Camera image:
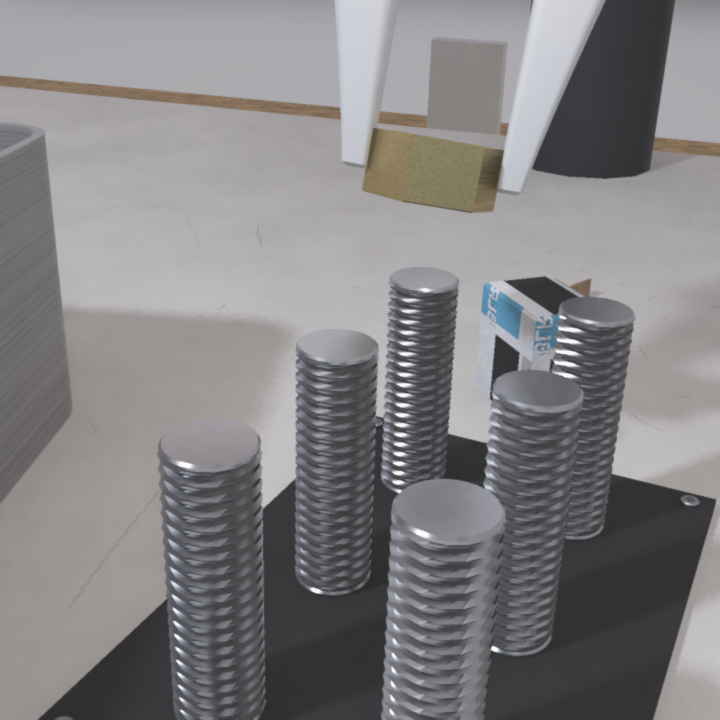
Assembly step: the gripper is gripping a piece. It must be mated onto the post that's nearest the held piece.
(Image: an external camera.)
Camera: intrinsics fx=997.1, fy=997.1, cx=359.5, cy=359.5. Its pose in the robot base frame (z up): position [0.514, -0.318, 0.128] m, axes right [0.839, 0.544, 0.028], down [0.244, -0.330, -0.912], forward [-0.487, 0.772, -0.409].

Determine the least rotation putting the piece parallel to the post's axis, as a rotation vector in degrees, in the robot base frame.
[13, -1, 0]

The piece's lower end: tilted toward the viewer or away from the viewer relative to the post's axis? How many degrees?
11° toward

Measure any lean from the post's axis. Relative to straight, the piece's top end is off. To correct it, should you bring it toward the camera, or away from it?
toward

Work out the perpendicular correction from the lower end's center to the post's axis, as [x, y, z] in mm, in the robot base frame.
[2.6, -4.5, 0.0]

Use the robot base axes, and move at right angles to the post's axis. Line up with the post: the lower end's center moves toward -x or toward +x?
+x

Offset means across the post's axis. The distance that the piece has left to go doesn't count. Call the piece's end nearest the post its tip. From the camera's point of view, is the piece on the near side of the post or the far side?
The far side.

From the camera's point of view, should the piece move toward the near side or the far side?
Toward the near side.

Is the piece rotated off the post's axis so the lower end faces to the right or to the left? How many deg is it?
7° left

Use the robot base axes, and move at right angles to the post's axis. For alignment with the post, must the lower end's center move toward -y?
yes
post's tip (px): [424, 277]
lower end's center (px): [427, 201]
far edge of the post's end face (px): [424, 267]
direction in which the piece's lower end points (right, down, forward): [-0.17, 0.96, 0.23]
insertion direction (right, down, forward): [-0.03, 0.91, 0.41]
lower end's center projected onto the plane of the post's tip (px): [424, 269]
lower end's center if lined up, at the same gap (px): [428, 207]
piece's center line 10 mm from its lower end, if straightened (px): [430, 156]
